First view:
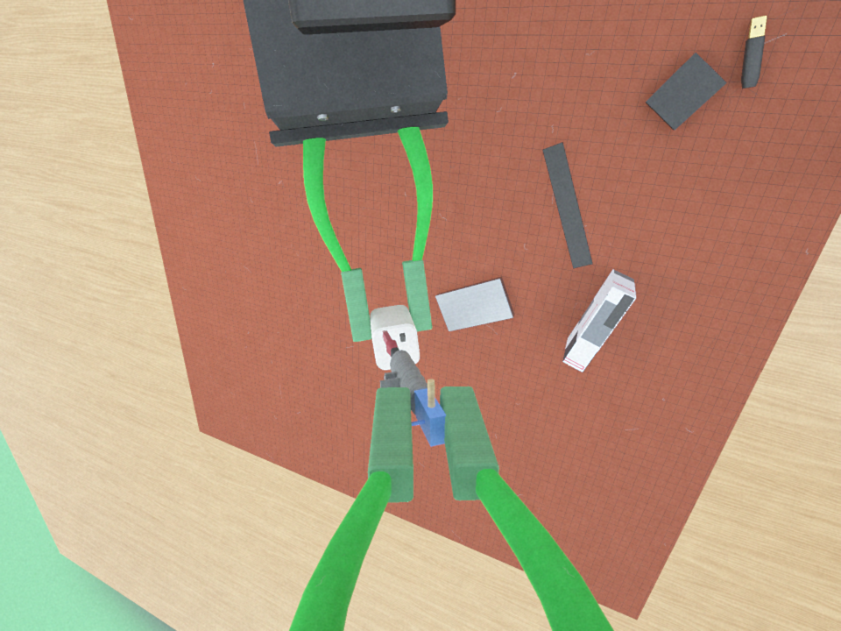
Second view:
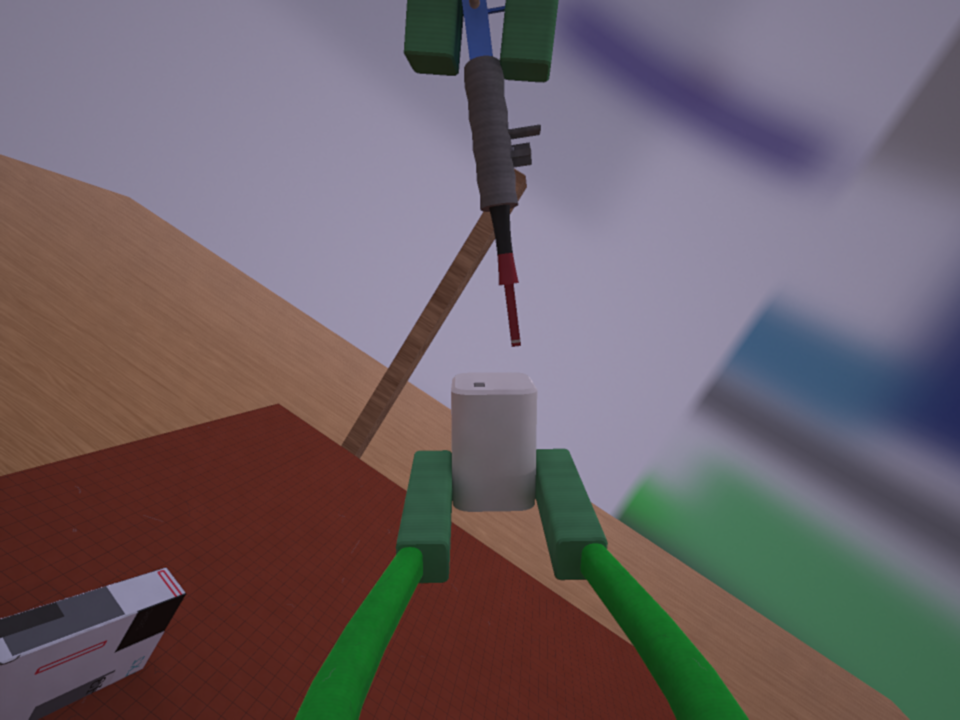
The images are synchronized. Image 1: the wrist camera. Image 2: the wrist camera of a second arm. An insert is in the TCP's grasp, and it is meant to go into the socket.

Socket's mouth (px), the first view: [402, 337]
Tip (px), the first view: [384, 334]
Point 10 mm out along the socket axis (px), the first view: [405, 345]
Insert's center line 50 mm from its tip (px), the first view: [412, 383]
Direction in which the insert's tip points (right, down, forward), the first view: [-0.28, -0.32, 0.91]
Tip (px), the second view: [516, 345]
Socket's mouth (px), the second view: [479, 384]
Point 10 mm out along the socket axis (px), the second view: [479, 347]
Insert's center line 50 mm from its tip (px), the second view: [490, 130]
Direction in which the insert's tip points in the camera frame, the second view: [0.13, 0.98, 0.17]
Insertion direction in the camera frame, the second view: [0.00, 0.98, 0.18]
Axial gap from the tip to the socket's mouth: 11.7 mm
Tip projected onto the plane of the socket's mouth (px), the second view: [515, 391]
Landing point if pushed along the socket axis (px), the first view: [383, 325]
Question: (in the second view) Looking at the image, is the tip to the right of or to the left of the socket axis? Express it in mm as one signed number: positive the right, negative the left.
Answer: 9.4
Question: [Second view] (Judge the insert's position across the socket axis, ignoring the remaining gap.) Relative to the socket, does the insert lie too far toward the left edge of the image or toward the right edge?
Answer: It lies too far toward the right edge.
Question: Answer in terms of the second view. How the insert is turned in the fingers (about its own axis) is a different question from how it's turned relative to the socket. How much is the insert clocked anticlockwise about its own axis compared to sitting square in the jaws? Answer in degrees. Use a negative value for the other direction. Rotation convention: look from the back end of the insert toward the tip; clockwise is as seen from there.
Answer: 2
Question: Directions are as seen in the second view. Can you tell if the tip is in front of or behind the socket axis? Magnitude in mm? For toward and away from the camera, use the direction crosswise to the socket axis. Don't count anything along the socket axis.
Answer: In front, 7.3 mm
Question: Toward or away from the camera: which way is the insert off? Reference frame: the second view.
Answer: Toward the camera
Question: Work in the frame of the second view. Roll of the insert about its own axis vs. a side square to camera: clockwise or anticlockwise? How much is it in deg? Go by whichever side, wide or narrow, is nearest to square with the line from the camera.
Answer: 0°
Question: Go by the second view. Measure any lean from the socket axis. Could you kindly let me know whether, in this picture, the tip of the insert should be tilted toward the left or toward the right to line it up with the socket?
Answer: The tip should be tilted toward the left.
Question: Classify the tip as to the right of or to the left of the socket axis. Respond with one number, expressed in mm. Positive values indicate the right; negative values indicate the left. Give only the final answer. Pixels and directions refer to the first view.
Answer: -8.2
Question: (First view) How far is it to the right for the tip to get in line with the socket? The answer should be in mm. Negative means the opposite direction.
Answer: 8.2
